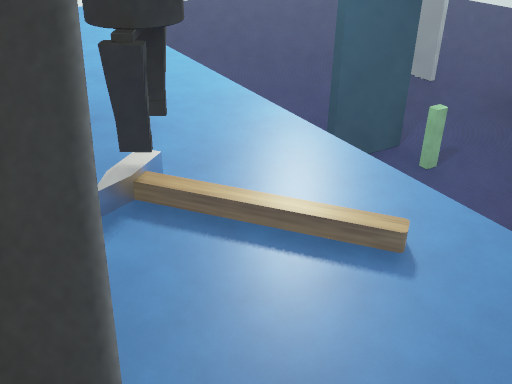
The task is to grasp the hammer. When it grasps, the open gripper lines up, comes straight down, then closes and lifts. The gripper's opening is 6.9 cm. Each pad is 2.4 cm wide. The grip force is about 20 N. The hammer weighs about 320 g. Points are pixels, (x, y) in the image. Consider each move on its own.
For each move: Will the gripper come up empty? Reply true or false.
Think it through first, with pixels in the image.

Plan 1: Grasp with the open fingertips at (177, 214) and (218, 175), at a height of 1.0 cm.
Way in: clear.
The fingers overlap it by 0.7 cm from their tips.
Width at the pads: 2.1 cm
Once gripped, the pads press on it head-on.
Weight: about 320 g
Center of mass: (147, 182), 4.8 cm horizontally from the middle of where it's gripped
The pads can hold that.
Answer: false

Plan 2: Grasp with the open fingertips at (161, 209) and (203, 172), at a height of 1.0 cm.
Way in: clear.
The fingers overlap it by 0.7 cm from their tips.
Width at the pads: 2.1 cm
Once gripped, the pads press on it head-on.
Weight: about 320 g
Center of mass: (147, 182), 3.2 cm horizontally from the middle of where it's gripped
The pads can hold that.
Answer: false

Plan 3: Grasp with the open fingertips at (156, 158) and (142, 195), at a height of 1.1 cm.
Way in: clear.
The fingers overlap it by 1.2 cm from their tips.
Width at the pads: 5.9 cm
Once gripped, the pads press on it about 15° from head-on.
Weight: about 320 g
Center of mass: (147, 182), 1.2 cm horizontally from the middle of where it's gripped
The pads can hold that.
Answer: false
